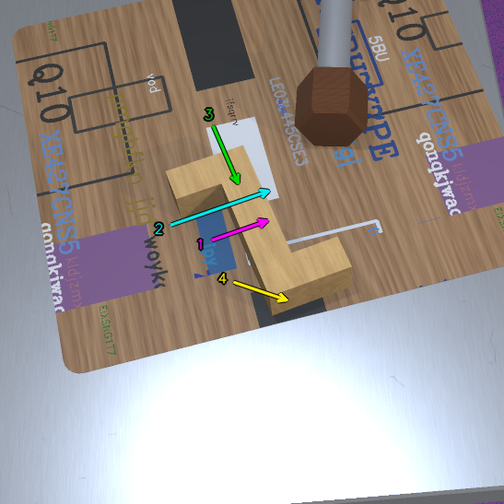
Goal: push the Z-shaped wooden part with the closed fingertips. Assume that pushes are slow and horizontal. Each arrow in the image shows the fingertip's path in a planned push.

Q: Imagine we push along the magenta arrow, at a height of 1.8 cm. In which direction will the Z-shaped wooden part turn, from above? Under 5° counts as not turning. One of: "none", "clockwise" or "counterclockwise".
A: none

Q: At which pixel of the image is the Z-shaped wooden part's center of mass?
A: [257, 228]

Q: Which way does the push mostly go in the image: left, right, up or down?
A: right
